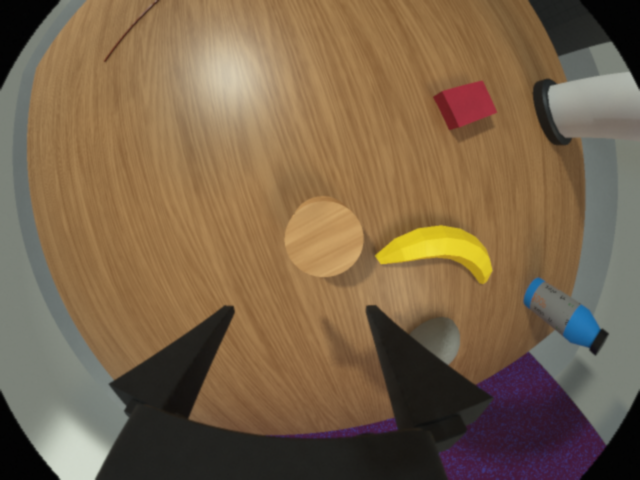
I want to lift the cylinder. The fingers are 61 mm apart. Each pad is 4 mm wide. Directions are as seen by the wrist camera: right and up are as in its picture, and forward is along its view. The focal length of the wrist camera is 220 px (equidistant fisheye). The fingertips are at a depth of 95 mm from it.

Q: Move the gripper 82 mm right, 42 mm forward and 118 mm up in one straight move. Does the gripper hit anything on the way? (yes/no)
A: no

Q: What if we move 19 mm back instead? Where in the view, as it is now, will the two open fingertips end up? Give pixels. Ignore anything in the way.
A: (217, 322) and (375, 323)

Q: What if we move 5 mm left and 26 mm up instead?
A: (221, 253) and (354, 250)

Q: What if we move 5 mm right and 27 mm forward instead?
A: (258, 295) and (364, 294)

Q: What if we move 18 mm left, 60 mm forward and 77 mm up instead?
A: (242, 180) and (323, 176)
